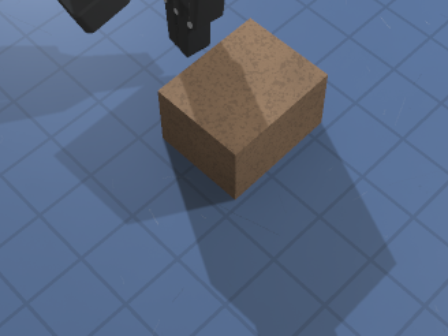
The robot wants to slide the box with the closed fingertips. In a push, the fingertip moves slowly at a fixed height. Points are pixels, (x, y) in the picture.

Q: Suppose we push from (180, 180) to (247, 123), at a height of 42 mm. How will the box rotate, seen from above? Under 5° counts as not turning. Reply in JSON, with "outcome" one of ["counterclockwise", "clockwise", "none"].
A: {"outcome": "counterclockwise"}
